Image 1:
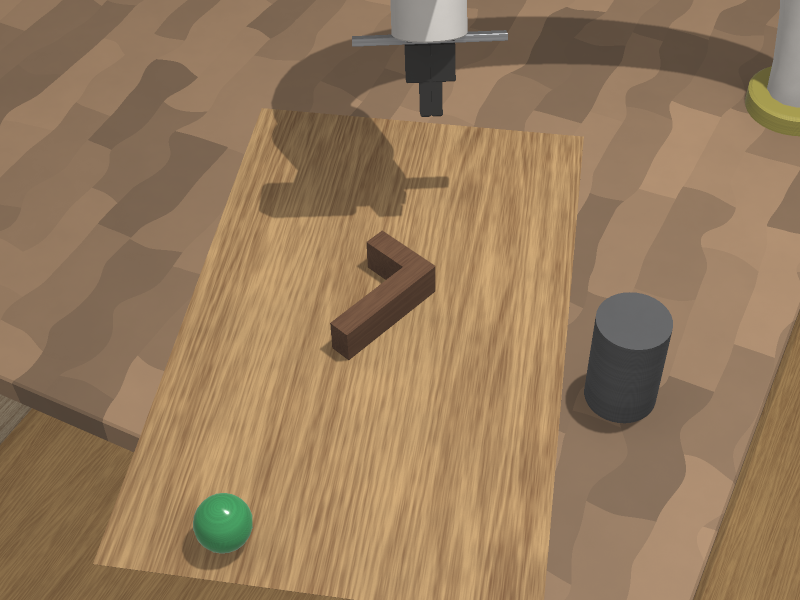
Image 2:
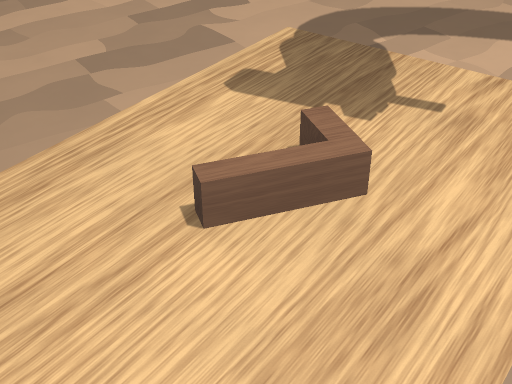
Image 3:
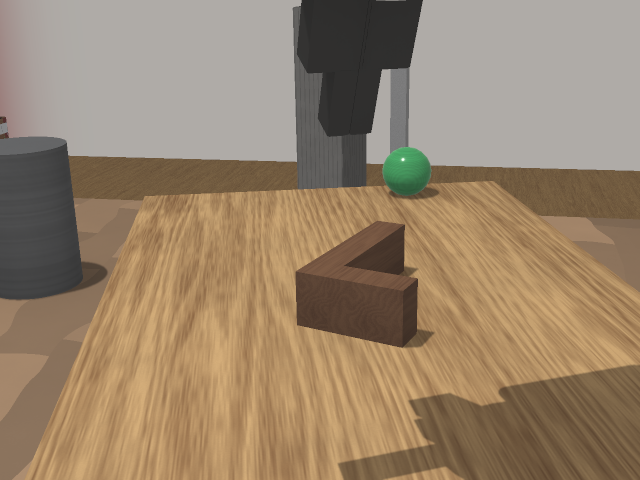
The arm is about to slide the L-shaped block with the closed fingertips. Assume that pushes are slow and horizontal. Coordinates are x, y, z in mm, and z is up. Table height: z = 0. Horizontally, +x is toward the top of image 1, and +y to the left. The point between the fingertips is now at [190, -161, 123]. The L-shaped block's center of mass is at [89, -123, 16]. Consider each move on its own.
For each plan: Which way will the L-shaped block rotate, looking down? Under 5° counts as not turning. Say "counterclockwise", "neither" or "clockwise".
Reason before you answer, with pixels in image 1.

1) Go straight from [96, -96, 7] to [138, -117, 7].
Center of mass: [387, 293]
Path: [356, 295] to [381, 259]
Looking along the push, its line passes 27 mm left of the center of mass.
Pushing on the left turns it clockwise.
Answer: clockwise

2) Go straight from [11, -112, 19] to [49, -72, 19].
Center of mass: [387, 293]
Path: [373, 363] to [324, 327]
Looking along the push, its line passes 64 mm left of the center of mass.
Pushing on the left turns it clockwise.
Answer: clockwise

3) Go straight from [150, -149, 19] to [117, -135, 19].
Center of mass: [387, 293]
Path: [417, 238] to [401, 265]
Looking along the push, its line passes 1 mm left of the center of mass.
That leaves almost no lever to turn it.
Answer: neither

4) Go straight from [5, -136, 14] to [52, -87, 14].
Center of mass: [387, 293]
Path: [402, 372] to [342, 328]
Looking along the push, its line passes 52 mm left of the center of mass.
Pushing on the left turns it clockwise.
Answer: clockwise

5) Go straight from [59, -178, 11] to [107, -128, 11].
Center of mass: [387, 293]
Path: [454, 323] to [393, 281]
Looking along the push, its line passes 17 mm right of the center of mass.
Pushing on the right turns it counterclockwise.
Answer: counterclockwise

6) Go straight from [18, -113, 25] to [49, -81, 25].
Center of mass: [387, 293]
Path: [374, 352] to [335, 323]
Looking along the push, its line passes 58 mm left of the center of mass.
Pushing on the left turns it clockwise.
Answer: clockwise
